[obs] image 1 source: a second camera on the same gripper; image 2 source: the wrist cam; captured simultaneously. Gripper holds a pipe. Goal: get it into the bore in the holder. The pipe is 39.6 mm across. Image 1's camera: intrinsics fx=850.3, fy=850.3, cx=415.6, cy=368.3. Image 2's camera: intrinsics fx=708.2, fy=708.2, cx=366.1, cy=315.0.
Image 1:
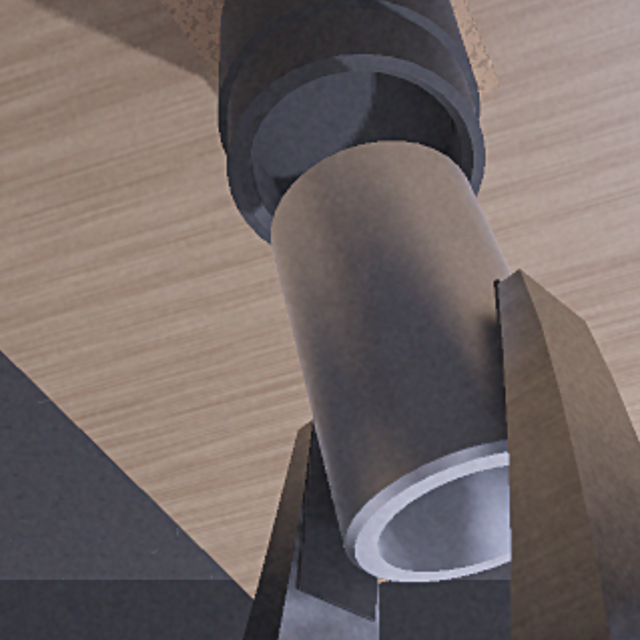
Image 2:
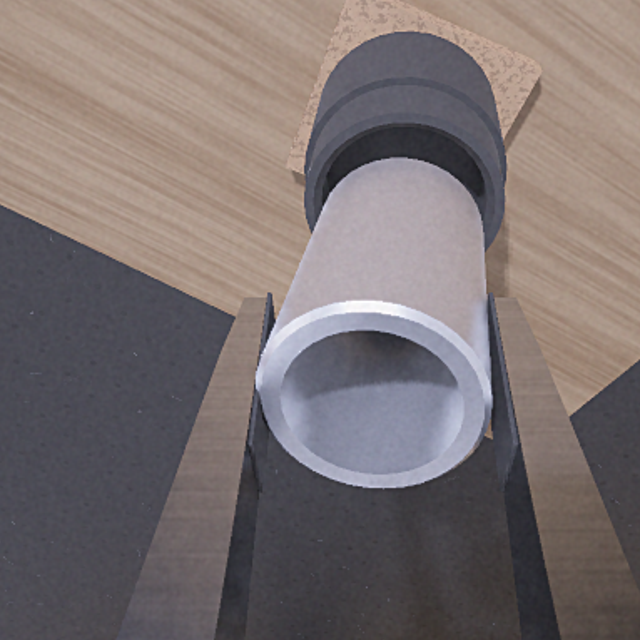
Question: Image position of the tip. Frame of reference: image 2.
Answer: [400, 236]

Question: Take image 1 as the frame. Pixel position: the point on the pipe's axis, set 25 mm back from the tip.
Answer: [408, 323]

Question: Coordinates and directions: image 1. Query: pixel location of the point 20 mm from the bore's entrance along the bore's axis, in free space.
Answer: [368, 239]

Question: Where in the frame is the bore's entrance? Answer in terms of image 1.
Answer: [358, 173]

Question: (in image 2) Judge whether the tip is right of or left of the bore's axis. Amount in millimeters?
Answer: Left, 0.6 mm

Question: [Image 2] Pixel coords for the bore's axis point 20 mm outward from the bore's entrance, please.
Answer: [402, 251]

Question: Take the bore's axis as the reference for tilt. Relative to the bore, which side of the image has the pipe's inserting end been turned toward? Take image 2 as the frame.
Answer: Right

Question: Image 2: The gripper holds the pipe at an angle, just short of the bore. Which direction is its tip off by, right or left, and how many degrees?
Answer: Right, 3 degrees

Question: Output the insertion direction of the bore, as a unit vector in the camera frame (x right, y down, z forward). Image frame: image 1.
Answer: [-0.13, -0.76, 0.64]

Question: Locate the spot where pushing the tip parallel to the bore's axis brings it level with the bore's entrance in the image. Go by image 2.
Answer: [401, 202]

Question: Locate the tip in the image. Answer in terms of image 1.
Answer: [374, 227]

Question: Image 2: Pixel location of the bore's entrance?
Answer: [403, 207]

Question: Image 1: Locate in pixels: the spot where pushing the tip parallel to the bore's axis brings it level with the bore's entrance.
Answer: [366, 175]

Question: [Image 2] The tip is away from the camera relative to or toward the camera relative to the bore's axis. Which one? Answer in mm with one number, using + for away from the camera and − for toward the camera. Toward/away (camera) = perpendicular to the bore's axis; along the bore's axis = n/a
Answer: -1.5

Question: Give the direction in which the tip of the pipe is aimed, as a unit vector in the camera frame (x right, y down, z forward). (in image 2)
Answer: [0.12, -0.53, 0.84]

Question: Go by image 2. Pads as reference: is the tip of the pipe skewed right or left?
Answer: Right

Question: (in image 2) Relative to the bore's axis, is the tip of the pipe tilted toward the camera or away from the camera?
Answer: Away

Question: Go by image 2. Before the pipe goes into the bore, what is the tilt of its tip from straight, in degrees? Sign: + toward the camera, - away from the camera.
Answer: -8°

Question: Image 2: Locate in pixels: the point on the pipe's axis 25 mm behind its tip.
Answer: [391, 288]

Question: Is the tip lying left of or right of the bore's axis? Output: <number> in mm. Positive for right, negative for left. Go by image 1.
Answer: 1.4

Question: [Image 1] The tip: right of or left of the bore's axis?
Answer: Right

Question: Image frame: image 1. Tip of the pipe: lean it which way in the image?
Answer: Right

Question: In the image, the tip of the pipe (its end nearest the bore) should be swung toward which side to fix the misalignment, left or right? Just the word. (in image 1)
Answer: right
